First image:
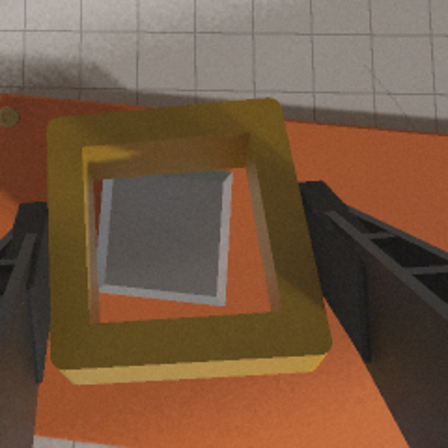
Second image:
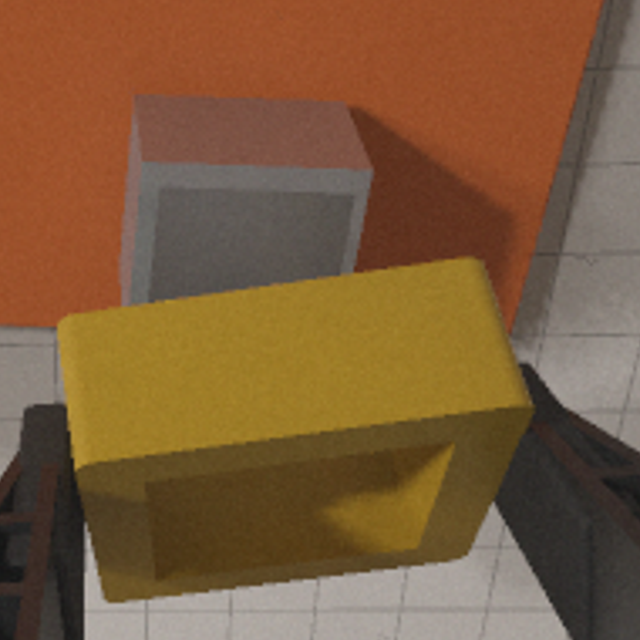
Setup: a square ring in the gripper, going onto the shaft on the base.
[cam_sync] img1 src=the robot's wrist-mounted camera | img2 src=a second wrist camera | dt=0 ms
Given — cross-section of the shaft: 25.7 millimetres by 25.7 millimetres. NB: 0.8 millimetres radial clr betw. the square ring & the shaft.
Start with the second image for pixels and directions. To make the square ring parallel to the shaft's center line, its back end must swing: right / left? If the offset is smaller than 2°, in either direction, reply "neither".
neither

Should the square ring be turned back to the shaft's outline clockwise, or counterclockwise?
clockwise

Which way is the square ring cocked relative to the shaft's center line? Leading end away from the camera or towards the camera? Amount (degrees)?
26° towards

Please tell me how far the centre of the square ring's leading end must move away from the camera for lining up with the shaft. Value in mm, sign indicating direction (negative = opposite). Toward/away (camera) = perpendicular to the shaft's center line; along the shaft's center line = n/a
0.3
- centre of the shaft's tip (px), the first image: (164, 232)
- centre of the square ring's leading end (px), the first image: (177, 250)
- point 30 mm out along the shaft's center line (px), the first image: (176, 260)
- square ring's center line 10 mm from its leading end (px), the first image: (175, 232)
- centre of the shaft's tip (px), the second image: (245, 271)
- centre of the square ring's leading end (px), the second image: (261, 380)
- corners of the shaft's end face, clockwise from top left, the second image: (159, 186), (355, 193), (325, 350), (143, 343)
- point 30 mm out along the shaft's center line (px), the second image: (283, 442)
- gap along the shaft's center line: 20.4 mm
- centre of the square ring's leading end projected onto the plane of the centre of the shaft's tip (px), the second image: (237, 271)
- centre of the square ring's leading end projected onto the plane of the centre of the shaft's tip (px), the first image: (168, 233)
